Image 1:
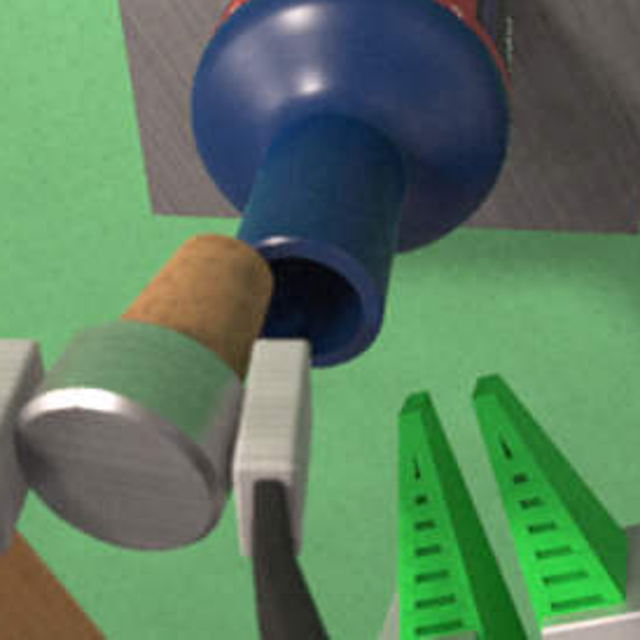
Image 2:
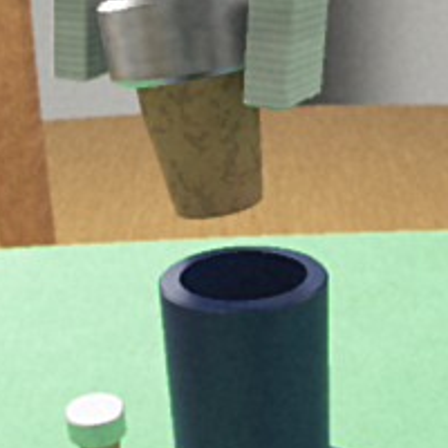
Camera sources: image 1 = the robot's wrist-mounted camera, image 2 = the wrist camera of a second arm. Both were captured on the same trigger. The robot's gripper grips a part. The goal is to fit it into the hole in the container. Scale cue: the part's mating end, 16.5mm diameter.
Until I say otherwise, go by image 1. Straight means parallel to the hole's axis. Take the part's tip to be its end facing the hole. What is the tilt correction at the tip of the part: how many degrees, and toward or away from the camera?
4° away from the camera
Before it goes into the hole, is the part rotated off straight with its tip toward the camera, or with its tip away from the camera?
It's rotated with its tip toward the camera.
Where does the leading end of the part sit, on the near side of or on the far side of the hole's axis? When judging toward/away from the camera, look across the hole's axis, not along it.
Near side
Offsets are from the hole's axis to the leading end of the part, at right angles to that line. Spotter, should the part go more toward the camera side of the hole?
No
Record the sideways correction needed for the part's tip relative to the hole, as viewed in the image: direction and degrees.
Left, 6°
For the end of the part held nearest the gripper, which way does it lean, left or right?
left
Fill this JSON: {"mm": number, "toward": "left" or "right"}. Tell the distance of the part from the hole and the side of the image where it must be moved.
{"mm": 10.7, "toward": "right"}
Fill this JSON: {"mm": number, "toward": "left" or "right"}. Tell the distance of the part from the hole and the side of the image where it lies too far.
{"mm": 10.7, "toward": "left"}
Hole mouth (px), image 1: [299, 307]
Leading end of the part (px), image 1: [223, 273]
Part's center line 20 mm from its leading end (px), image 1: [158, 394]
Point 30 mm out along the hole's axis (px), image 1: [249, 494]
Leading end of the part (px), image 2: [219, 203]
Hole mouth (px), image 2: [243, 274]
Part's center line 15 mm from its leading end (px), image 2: [200, 102]
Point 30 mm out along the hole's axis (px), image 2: [232, 48]
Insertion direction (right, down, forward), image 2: [0.02, 0.89, 0.45]
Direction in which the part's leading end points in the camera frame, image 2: [0.15, 0.89, 0.43]
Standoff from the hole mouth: 5.9 mm
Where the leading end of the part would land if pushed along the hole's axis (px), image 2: [221, 242]
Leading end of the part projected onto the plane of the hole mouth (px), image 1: [234, 244]
